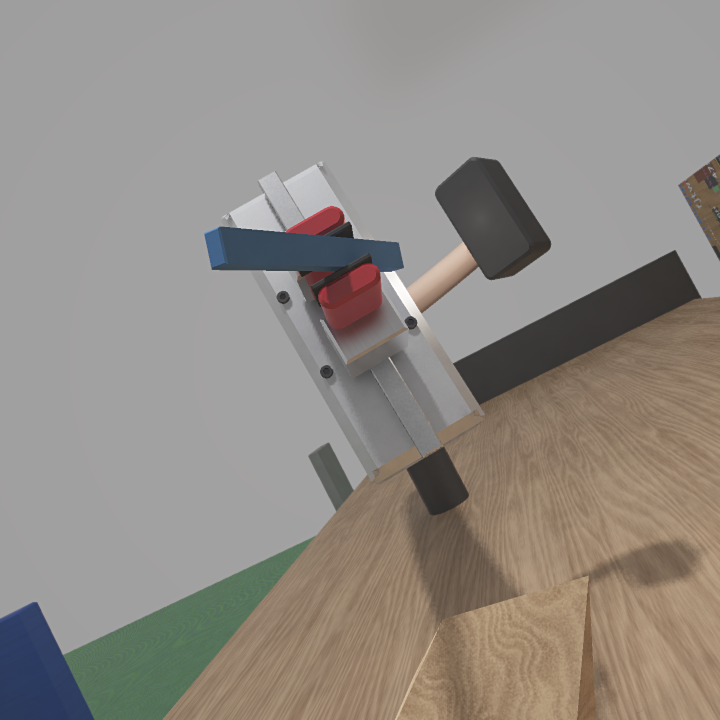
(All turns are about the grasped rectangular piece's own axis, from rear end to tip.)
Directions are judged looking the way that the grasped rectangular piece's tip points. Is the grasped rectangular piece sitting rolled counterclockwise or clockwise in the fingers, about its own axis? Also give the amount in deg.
Counterclockwise, 22 degrees
